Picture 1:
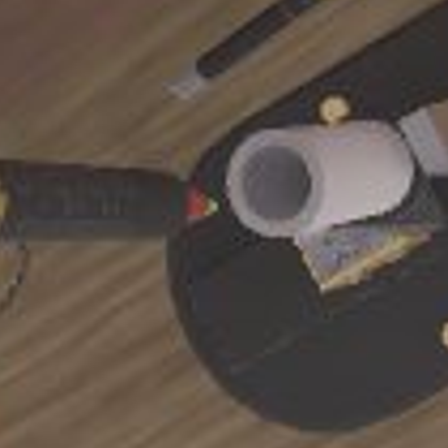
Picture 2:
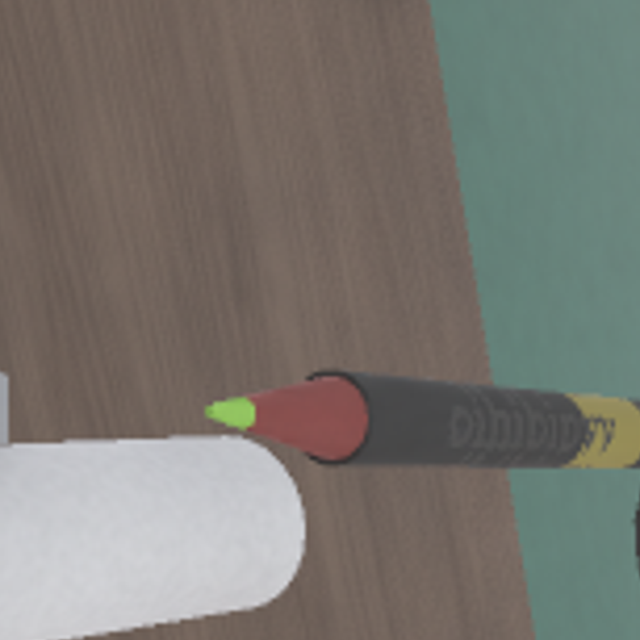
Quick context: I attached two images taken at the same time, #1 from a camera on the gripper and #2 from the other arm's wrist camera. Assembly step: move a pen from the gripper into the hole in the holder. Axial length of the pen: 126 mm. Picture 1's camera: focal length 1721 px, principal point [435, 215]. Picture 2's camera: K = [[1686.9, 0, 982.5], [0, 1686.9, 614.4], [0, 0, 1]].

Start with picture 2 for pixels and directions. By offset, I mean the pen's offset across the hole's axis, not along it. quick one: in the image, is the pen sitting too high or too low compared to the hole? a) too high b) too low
a

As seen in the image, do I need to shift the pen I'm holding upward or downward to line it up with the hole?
downward

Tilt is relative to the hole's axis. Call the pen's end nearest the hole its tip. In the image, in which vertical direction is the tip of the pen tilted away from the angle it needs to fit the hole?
Up

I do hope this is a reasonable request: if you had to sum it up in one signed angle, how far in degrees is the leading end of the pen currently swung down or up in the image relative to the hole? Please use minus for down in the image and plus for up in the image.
+3°

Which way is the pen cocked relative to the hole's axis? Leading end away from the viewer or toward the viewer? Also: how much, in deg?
Toward, 5 degrees

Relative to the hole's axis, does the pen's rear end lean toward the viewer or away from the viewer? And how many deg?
Away, 5 degrees

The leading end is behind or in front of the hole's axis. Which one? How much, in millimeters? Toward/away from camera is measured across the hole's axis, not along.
Behind, 1.2 mm

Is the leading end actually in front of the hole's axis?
No
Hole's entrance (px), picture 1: [275, 183]
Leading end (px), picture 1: [215, 206]
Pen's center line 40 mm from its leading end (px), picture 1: [32, 201]
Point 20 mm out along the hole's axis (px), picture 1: [198, 197]
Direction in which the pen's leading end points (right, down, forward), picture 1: [0.32, 0.01, 0.95]
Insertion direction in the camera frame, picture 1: [0.32, -0.09, 0.94]
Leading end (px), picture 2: [209, 411]
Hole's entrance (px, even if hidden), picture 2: [233, 522]
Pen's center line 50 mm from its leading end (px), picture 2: [548, 429]
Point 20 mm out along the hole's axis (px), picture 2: [409, 504]
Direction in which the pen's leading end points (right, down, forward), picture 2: [-0.24, 0.08, -0.97]
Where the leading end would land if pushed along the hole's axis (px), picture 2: [207, 411]
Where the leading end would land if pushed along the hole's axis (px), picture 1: [216, 206]
